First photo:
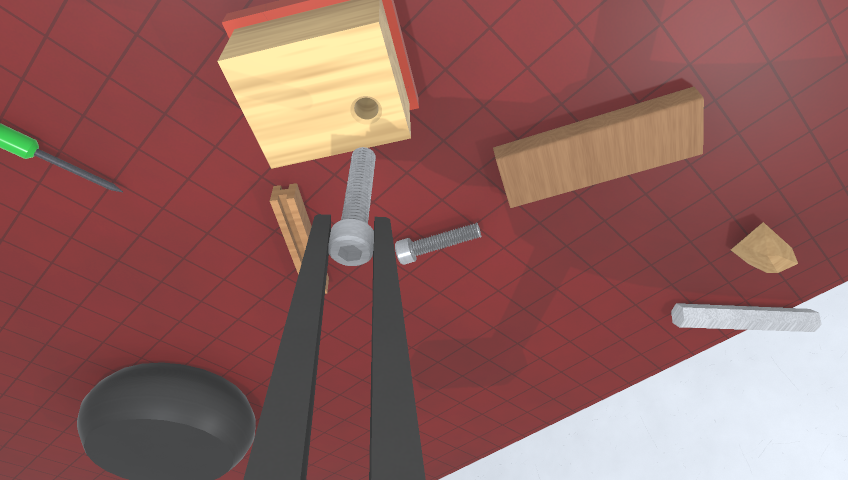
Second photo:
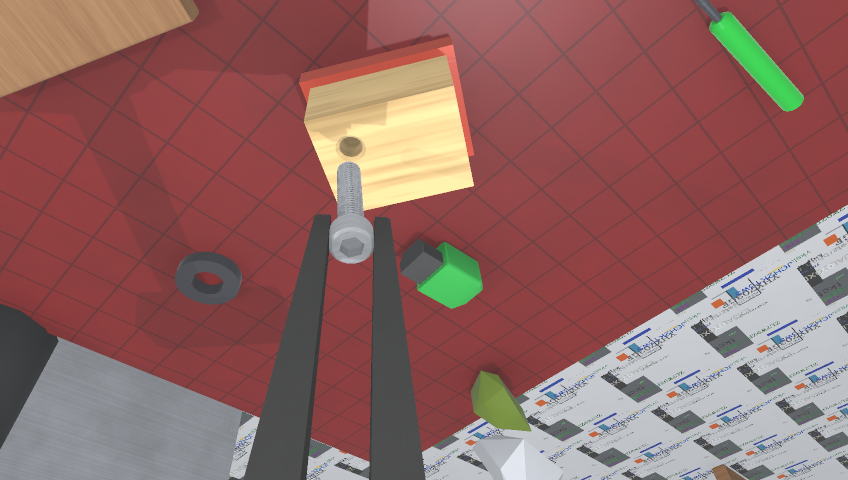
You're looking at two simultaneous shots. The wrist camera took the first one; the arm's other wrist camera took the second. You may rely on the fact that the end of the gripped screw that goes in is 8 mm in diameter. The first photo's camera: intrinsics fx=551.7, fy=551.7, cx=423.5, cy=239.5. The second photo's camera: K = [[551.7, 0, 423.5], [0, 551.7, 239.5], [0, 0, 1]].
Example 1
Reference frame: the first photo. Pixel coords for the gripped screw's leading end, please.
[363, 156]
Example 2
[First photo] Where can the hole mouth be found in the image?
[366, 110]
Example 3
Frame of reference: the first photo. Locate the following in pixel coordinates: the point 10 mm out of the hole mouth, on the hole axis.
[365, 125]
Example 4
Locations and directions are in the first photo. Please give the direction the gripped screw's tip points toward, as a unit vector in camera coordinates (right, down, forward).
[0.01, -0.73, 0.68]
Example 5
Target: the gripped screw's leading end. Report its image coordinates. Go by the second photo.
[348, 171]
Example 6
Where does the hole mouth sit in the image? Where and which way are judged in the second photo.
[350, 148]
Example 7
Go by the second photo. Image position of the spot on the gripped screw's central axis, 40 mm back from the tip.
[351, 241]
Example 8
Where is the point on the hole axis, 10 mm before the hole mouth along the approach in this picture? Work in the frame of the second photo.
[349, 163]
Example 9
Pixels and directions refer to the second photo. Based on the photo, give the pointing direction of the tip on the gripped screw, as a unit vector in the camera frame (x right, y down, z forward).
[-0.13, -0.58, 0.80]
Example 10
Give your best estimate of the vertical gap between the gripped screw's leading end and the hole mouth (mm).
21.8 mm
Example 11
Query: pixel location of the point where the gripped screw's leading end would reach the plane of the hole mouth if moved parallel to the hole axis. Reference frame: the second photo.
[350, 138]
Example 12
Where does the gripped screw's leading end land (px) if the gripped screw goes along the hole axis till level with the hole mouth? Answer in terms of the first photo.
[366, 121]
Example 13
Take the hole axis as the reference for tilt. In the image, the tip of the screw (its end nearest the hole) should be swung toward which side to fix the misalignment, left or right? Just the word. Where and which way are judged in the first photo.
left
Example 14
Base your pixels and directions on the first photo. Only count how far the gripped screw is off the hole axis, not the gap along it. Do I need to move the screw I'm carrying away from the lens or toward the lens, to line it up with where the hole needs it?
I need to move it toward the lens.
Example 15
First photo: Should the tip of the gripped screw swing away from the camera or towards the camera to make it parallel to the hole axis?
away
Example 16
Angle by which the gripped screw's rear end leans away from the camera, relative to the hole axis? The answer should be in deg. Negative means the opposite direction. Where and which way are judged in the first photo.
+5
